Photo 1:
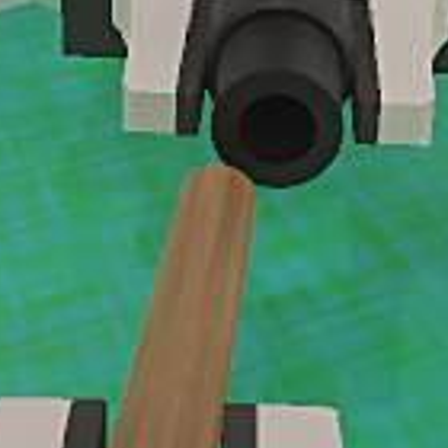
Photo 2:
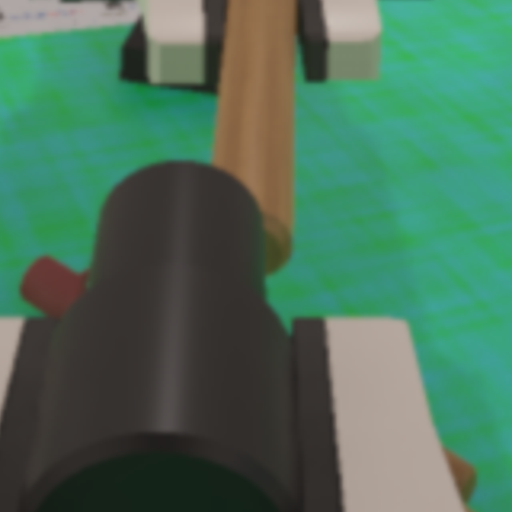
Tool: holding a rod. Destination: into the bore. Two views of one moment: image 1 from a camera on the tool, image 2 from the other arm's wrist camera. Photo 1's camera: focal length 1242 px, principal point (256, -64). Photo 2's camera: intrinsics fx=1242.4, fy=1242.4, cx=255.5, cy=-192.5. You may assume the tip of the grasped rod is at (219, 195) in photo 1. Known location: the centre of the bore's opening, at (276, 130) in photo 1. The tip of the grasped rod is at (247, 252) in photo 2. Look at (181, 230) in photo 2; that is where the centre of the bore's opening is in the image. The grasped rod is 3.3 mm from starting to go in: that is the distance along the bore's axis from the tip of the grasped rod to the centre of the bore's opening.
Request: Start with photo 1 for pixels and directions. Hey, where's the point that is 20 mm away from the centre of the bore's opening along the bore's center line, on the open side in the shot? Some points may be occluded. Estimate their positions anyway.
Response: (271, 268)

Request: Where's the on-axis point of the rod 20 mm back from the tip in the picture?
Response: (188, 338)

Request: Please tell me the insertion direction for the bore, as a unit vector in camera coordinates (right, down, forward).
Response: [0.03, -0.33, 0.94]

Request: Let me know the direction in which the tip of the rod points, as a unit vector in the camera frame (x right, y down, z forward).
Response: [0.08, -0.29, 0.96]

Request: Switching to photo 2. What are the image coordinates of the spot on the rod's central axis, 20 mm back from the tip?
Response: (257, 86)

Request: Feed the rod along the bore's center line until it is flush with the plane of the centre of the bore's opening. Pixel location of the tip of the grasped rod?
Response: (247, 285)

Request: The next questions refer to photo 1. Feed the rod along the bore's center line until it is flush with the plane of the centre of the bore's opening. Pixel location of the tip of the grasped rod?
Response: (221, 174)

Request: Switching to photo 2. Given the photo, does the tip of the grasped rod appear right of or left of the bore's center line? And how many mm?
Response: 4.6 mm right

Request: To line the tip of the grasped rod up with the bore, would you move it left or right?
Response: Left

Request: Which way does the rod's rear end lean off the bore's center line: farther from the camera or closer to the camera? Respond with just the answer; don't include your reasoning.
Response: Closer

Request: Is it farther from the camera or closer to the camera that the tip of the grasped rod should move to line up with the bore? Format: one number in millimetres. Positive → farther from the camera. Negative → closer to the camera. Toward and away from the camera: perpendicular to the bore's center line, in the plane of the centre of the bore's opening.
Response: -4.4
